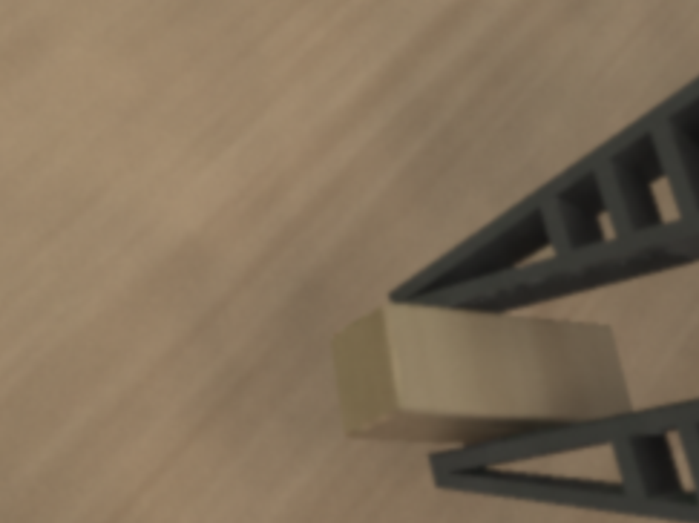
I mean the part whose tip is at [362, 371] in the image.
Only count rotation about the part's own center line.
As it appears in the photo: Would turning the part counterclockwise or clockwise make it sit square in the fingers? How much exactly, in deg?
clockwise, 5.8°
